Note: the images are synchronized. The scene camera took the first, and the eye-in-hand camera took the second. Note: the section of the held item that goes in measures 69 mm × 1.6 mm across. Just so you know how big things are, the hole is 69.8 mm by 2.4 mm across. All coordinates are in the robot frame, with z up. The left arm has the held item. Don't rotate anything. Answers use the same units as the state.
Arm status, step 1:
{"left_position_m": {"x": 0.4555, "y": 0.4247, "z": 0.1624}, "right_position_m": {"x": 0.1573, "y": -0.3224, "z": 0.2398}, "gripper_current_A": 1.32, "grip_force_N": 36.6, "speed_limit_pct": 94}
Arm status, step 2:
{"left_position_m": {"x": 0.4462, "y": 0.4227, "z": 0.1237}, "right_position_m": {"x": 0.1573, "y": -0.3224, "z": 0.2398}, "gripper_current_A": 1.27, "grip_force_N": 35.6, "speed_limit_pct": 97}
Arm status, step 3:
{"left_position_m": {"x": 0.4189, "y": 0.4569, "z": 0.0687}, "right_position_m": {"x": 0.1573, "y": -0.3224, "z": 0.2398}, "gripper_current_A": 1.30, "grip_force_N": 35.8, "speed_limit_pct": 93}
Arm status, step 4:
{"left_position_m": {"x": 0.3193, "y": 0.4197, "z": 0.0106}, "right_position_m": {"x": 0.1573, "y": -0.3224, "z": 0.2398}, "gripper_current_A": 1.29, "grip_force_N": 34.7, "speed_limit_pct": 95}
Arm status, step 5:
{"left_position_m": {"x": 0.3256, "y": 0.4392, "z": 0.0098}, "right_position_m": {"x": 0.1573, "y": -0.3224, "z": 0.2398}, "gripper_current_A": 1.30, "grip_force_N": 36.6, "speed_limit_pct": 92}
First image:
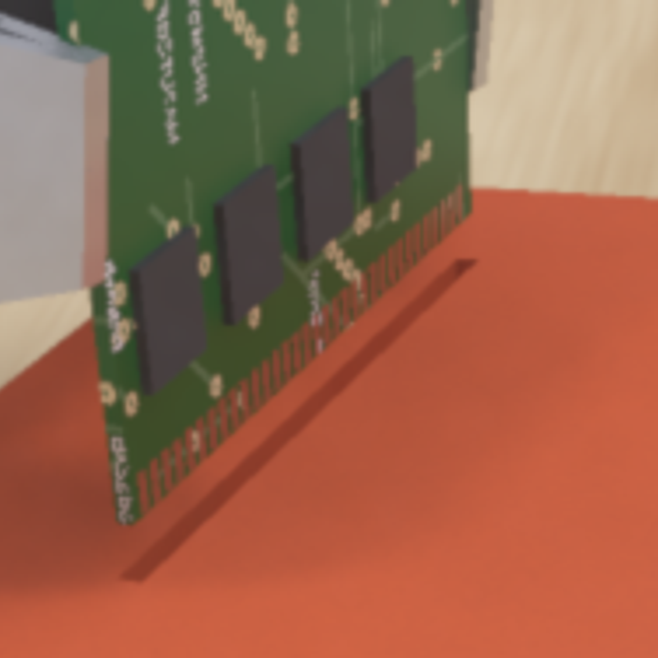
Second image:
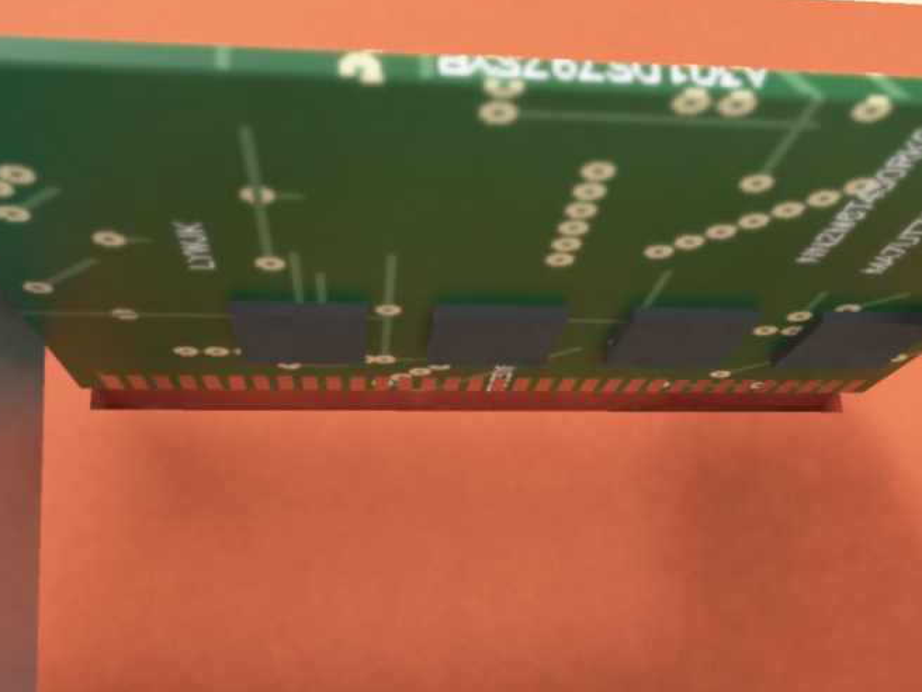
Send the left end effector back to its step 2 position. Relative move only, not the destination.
{"x": 0.1206, "y": -0.0165, "z": 0.1139}
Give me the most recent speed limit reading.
92%
